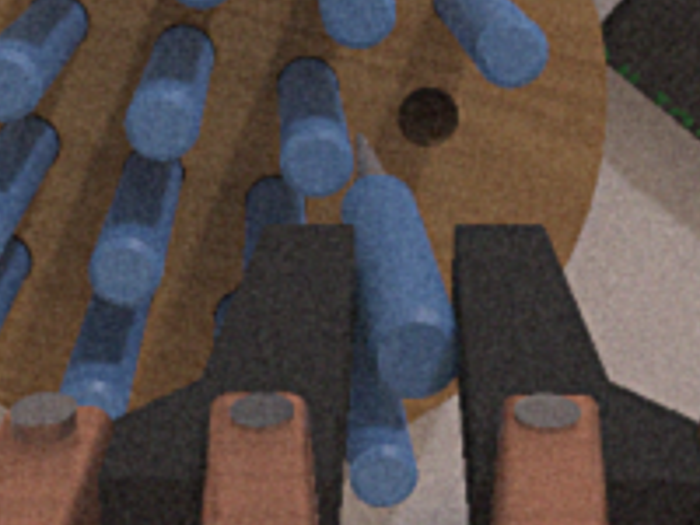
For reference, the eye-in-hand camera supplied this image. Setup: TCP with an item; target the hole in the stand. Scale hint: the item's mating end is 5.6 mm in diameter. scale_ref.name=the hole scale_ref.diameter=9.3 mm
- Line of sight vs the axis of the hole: 15 degrees
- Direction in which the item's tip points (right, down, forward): [-0.08, -0.22, 0.97]
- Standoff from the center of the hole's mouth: 13.7 mm
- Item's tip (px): [359, 136]
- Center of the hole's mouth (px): [428, 117]
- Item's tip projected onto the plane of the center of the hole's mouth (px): [353, 112]
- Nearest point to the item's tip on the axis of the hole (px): [439, 140]
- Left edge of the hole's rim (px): [397, 117]
